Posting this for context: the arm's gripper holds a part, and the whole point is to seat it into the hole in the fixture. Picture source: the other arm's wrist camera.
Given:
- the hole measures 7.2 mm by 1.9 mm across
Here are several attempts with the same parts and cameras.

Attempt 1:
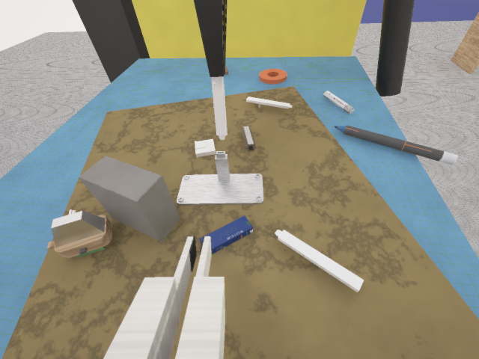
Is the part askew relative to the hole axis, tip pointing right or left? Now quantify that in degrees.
Left, 3°

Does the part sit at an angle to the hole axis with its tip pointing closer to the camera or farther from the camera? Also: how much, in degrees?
Closer, 15°
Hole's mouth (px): (220, 152)
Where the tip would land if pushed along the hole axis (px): (224, 152)

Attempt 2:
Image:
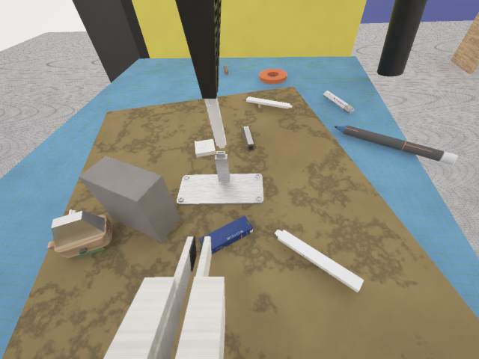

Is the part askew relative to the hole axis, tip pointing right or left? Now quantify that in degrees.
Right, 4°

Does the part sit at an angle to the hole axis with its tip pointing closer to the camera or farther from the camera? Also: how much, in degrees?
Farther, 1°
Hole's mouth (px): (220, 152)
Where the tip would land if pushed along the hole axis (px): (223, 153)

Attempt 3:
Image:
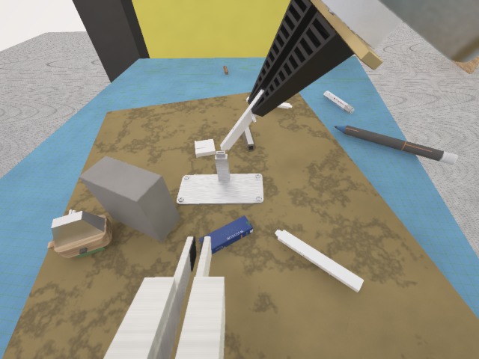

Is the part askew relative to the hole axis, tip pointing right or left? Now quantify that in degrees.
Left, 34°

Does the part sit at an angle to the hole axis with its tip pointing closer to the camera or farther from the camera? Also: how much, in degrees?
Farther, 10°
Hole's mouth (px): (220, 152)
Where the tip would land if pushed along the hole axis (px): (222, 152)

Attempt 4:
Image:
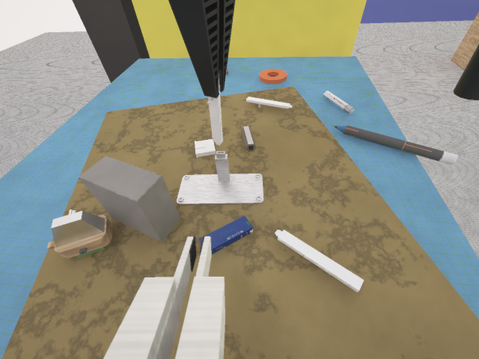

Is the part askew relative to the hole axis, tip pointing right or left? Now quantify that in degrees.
Left, 3°

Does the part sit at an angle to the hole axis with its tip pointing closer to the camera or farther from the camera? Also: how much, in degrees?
Farther, 3°
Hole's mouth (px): (220, 152)
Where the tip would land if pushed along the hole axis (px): (218, 148)
